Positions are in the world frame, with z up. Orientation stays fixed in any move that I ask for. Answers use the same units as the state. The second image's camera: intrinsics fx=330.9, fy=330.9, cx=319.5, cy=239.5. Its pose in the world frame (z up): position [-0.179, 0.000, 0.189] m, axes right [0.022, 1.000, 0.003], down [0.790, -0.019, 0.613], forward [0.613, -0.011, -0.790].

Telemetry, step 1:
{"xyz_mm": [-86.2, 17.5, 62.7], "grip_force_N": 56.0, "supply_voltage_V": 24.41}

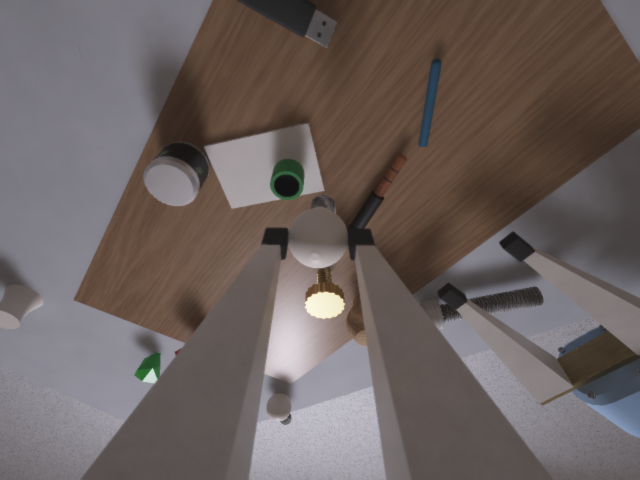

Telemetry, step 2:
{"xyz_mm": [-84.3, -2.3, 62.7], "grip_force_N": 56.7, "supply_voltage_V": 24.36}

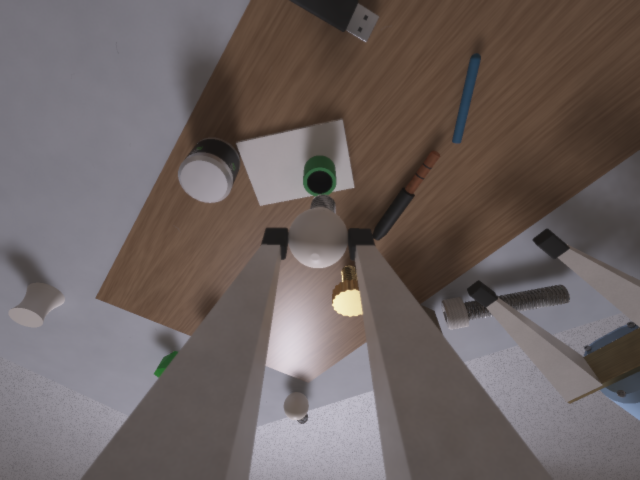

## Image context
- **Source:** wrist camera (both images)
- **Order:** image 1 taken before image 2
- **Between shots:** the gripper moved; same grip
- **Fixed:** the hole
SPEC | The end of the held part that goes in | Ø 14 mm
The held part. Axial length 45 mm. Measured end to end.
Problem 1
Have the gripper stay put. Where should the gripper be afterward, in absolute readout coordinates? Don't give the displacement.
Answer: [-84.3, -2.3, 62.7]
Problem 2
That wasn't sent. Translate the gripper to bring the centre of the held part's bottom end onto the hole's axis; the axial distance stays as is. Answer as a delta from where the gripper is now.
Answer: [-2.8, -1.9, 0.0]
